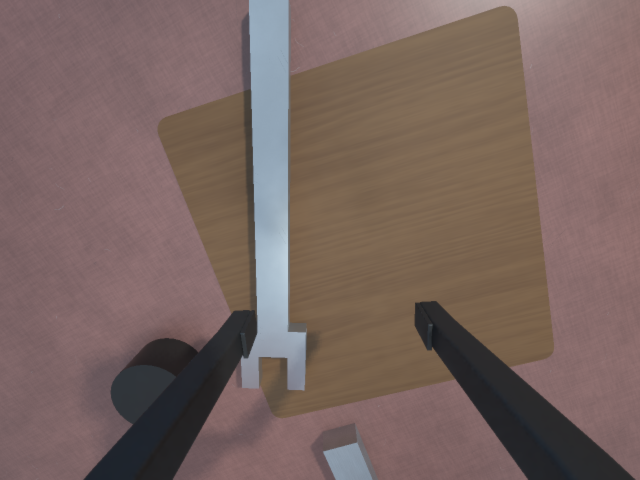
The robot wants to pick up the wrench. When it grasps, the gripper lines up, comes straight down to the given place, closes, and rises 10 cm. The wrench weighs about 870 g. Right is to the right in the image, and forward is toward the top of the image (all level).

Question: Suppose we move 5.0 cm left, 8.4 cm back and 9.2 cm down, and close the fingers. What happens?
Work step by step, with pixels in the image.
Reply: Open fingertips: (226, 352) and (317, 348)
Their height above the table: 0.7 cm
Way in: clear.
The fingers overlap it by 0.7 cm from their tips.
Width at the pads: 5.3 cm
Once gripped, the pads press on it about 5° from head-on.
Weight: about 870 g
Center of mass: (273, 237), 9.9 cm horizontally from the middle of where it's gripped
That's more twist than the pads can resist.
Answer: It swings in the fingers, since they grip too far from its center of mass.
